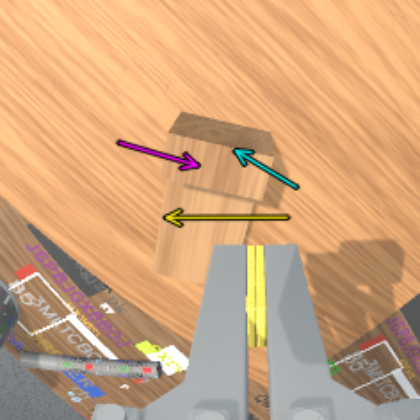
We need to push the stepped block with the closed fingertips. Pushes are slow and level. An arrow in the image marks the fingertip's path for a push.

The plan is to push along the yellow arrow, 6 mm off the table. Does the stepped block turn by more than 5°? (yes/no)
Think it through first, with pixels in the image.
The push goes from [287, 217] to [166, 217].
In the image, it goes mostly left.
The center of mass is at [210, 188]. Projected to the push's height, it's at [212, 183].
The push's line passes below the center of mass.
Pushing left, below the center of mass, turns it clockwise.
Answer: yes
